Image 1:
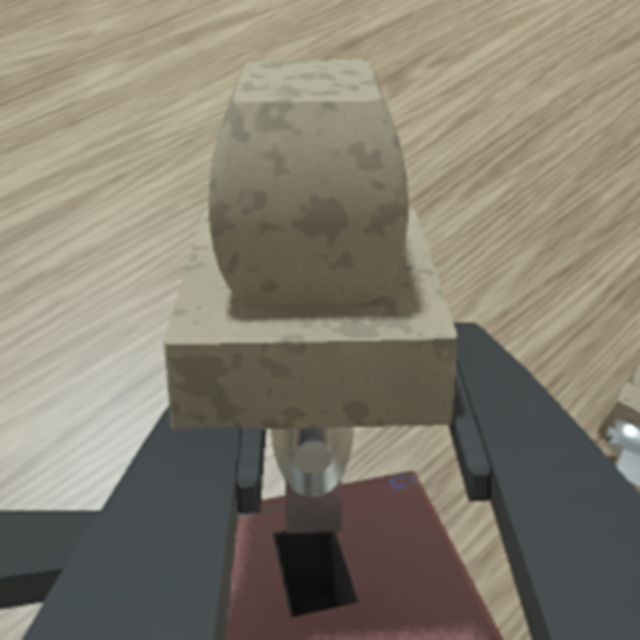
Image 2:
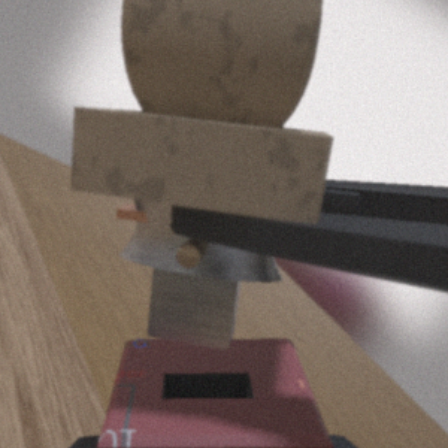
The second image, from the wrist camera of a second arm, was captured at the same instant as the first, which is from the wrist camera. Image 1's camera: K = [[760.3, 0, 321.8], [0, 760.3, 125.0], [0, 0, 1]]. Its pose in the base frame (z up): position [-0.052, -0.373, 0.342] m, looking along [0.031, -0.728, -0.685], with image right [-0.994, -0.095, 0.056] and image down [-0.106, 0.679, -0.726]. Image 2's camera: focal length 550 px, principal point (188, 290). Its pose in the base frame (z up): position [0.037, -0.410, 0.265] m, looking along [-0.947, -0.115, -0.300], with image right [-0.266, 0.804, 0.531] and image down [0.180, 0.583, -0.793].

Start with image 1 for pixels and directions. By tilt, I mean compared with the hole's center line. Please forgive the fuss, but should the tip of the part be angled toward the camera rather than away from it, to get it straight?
Yes

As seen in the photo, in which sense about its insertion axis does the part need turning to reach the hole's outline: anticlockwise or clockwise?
anticlockwise

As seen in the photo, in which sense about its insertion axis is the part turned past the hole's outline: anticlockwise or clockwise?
clockwise

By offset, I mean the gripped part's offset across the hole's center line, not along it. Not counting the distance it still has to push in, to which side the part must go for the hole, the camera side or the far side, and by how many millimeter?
To the camera side, 3 mm.

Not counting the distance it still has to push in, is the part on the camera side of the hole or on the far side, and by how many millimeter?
On the far side, 3 mm.

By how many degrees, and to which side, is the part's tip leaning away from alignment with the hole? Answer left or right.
3 degrees, left

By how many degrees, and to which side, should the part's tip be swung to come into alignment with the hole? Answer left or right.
3 degrees, right

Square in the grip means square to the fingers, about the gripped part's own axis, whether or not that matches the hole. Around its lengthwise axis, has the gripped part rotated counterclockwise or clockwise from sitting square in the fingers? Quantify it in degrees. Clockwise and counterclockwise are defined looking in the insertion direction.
0°
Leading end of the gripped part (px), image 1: (313, 493)
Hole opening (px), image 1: (312, 565)
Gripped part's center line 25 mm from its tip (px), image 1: (311, 340)
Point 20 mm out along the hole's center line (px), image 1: (303, 437)
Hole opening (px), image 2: (207, 385)
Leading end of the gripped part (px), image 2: (191, 335)
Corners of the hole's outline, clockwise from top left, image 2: (165, 374), (247, 373), (252, 397), (163, 397)
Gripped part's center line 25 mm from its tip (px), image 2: (208, 192)
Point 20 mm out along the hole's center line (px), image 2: (207, 279)
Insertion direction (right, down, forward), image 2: [0.01, 0.94, 0.34]
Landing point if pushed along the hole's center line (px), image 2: (191, 382)
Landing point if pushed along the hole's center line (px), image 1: (317, 549)

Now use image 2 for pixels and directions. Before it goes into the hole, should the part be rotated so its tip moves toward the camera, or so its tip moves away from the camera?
It should be rotated so its tip moves away from the camera.

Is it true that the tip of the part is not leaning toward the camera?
No
